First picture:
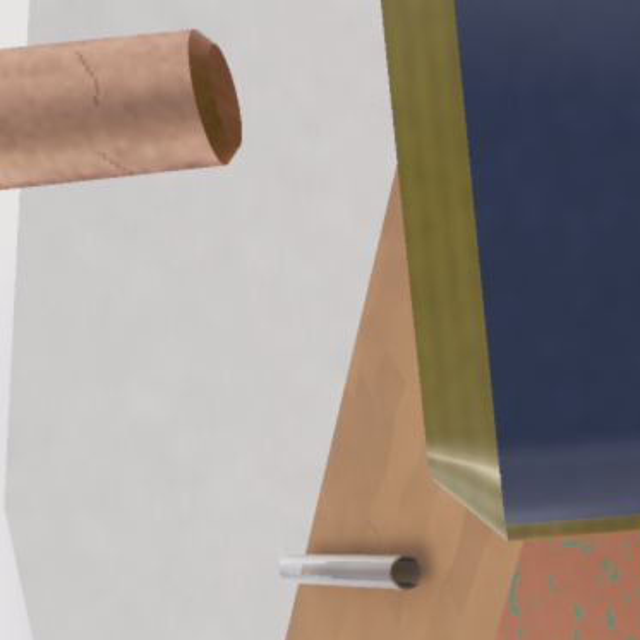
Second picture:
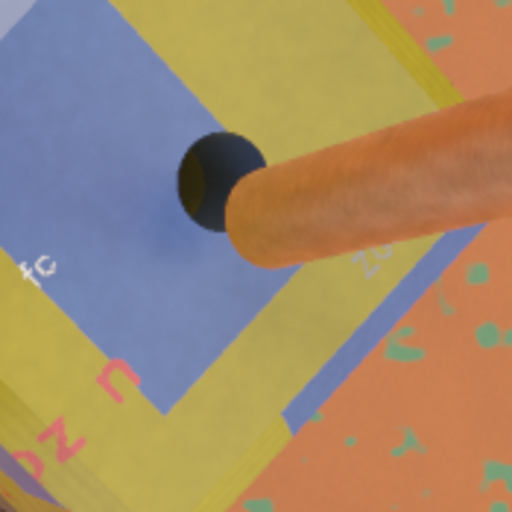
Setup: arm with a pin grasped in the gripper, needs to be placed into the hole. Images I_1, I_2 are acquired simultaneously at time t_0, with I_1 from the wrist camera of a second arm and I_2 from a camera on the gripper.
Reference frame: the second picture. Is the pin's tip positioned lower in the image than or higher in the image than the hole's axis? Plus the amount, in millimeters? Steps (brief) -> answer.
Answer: Leading end at (267, 219), hole at (223, 182)
Gap along the axis ≈ 5.7 mm
Pushed straight in, it lands at (222, 219)
Its miss has a component of 37.1 px toward the bottom of the picture
Scale that way ≈ 23.57 px/mm
Offset = 37.1 / 23.57 = 1.6 mm
=> 1.6 mm lower
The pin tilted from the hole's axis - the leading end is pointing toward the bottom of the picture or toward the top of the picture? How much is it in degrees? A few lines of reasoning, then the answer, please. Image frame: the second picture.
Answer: Leading end at (267, 219)
20 mm back along its center line: (470, 163)
If it were straight, that would be at (466, 221)
The difference has a component of 57.8 px toward the top of the picture
At about 30.01 px/mm, that's 57.8 / 30.01 = 1.9 mm
Its rear end leans asin(1.9 / 20) = 5° that way, so its leading end points toward the bottom of the picture
=> 5 degrees down
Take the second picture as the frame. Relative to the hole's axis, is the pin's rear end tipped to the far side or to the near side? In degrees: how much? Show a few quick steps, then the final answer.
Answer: Leading end at (267, 219)
20 mm back along its center line: (470, 163)
If it were straight, that would be at (466, 221)
The difference has a component of 4.7 px to the far side
At about 26.77 px/mm, that's 4.7 / 26.77 = 0.2 mm
Its rear end leans asin(0.2 / 20) = 1° that way, so its leading end points to the near side
=> 1 degree to the far side
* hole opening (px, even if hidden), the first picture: (420, 133)
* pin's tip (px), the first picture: (226, 96)
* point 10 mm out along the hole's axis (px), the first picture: (95, 143)
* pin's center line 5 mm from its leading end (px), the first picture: (60, 114)
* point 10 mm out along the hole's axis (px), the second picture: (304, 179)
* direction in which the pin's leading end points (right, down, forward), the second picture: [-0.32, -0.09, 0.94]
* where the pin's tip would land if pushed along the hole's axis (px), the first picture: (414, 91)
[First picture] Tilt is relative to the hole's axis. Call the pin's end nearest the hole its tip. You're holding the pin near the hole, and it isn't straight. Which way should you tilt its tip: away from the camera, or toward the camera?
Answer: away
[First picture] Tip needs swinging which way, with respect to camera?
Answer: Away from the camera.
